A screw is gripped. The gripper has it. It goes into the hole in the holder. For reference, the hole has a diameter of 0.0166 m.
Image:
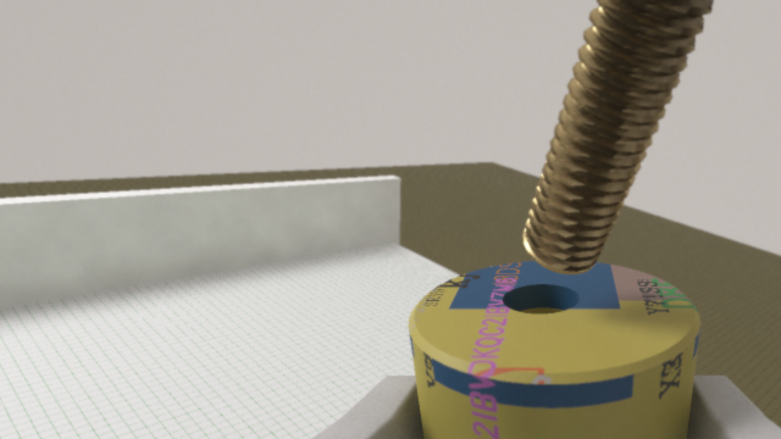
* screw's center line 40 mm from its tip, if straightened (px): [559, 16]
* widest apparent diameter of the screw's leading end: 73 px
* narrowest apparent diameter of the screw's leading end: 46 px
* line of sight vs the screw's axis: 51 degrees

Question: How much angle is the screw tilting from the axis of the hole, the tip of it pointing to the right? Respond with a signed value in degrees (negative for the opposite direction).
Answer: -16

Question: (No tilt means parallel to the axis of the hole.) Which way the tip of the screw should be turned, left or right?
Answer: It should be turned to the right.
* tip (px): [560, 248]

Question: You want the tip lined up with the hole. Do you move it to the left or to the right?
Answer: left

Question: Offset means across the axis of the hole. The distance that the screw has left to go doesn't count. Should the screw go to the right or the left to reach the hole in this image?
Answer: The left
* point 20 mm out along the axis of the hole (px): [539, 204]

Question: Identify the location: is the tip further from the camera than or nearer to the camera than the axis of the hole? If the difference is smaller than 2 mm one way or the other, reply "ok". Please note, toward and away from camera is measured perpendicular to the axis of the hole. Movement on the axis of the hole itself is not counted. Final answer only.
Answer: nearer
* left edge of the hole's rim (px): [502, 298]
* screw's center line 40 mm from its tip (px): [637, 44]
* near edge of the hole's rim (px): [540, 314]
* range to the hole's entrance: 11.4 cm
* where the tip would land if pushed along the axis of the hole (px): [560, 304]
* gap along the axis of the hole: 12.1 mm

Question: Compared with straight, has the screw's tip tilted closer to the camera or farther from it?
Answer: Farther from the camera.

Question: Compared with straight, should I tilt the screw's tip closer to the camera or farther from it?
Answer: Closer to the camera.
